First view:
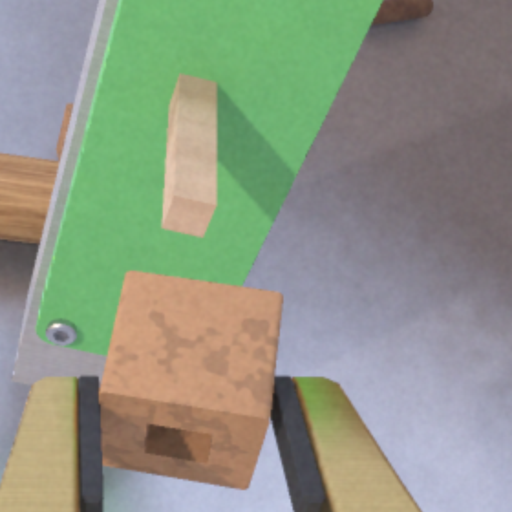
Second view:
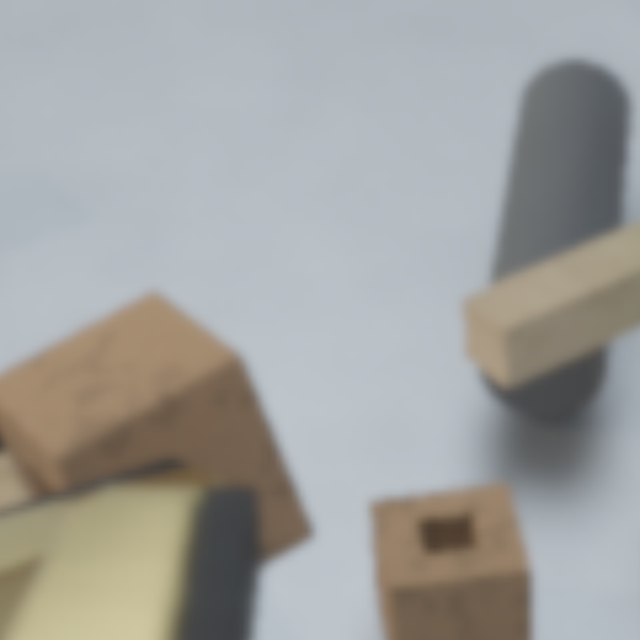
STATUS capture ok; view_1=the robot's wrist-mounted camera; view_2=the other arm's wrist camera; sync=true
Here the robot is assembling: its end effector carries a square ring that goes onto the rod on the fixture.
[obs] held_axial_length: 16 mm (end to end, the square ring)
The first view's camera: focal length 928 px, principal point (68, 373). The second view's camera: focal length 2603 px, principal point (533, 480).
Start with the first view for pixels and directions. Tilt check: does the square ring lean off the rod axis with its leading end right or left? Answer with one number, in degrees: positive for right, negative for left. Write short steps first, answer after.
Leading end at (197, 324)
10 mm back along its center line: (185, 394)
If it were straight, that would be at (196, 387)
The difference has a component of 10.4 px left
At about 8.81 px/mm, that's 10.4 / 8.81 = 1.2 mm
Its tail end leans asin(1.2 / 10) = 7° that way, so its leading end points right
Answer: +7
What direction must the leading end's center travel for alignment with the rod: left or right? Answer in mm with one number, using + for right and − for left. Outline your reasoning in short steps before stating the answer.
Leading end at (197, 324), rod at (188, 217)
Gap along the axis ≈ 24.9 mm
Pushed straight on, it lands at (200, 194)
Its miss has a component of 11.1 px right
Scale that way ≈ 7.22 px/mm
Offset = 11.1 / 7.22 = 1.5 mm
Answer: -1.5
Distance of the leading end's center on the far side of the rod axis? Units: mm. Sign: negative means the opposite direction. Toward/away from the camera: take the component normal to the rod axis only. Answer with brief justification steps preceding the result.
The first view: leading end at (197, 324), rod at (188, 217)
The second view: leading end at (235, 411), rod at (483, 343)
Let g be the gap along the axis, d the offset away from the first view's camera, and s the offset to the right in the first view
s ≈ 1.5 mm
In the first view it looks 12.7 mm out along the axis: 0.64 g + 0.77 d - 0.01 s = 12.7
In the second view it looks -3.1 mm across the axis (down is positive): 0.91 d + 0.4 s = -3.1
Solving: g = 24.8 mm, d = -4.1 mm
Answer: -4.1
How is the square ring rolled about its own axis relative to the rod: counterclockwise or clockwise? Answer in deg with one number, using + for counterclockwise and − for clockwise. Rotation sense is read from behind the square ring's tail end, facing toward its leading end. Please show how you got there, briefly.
Across its leading end, its midline runs from (124, 313) to (272, 335)
Matched to the rod, that would run from (126, 304) to (268, 343)
So it's rolled about 12° counterclockwise
Answer: +12
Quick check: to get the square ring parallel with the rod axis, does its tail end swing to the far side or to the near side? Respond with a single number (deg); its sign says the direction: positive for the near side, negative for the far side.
+9
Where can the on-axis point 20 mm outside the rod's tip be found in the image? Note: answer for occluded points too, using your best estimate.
(185, 318)
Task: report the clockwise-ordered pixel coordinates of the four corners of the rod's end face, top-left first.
(173, 195), (216, 205), (202, 237), (161, 228)
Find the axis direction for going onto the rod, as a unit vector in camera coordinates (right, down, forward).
[0.10, -0.76, 0.65]
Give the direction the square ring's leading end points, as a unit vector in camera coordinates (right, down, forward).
[0.21, -0.84, 0.50]
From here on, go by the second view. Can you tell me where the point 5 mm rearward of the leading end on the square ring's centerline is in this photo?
(182, 441)
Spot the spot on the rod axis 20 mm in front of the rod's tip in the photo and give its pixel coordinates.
(288, 429)
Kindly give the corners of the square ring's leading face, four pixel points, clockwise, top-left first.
(152, 285), (243, 353), (320, 539), (228, 462)
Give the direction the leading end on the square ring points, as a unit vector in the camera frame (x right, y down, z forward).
[0.82, -0.49, 0.30]
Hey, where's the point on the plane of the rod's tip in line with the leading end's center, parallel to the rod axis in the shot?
(484, 303)
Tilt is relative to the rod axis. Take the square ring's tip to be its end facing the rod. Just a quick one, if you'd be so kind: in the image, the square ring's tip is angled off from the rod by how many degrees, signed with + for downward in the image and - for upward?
-6°
